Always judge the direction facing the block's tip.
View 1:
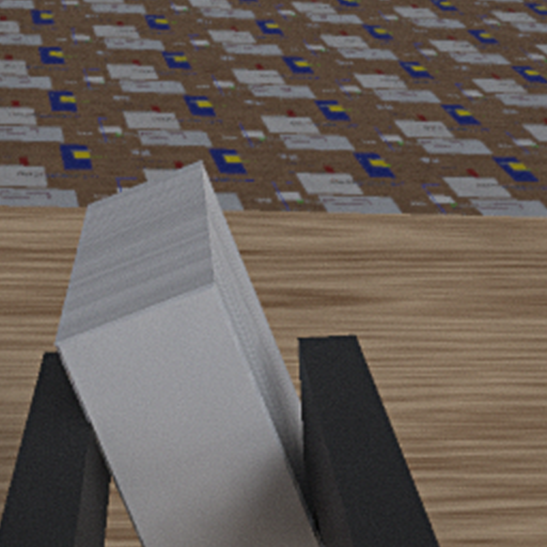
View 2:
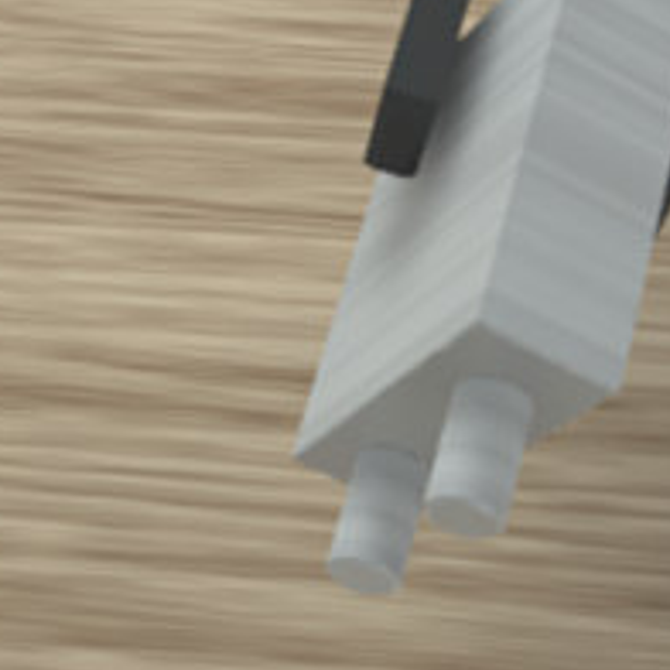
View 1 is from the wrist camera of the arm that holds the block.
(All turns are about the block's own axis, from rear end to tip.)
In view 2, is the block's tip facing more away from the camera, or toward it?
toward
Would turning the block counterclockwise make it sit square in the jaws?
yes
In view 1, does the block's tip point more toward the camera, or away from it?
away
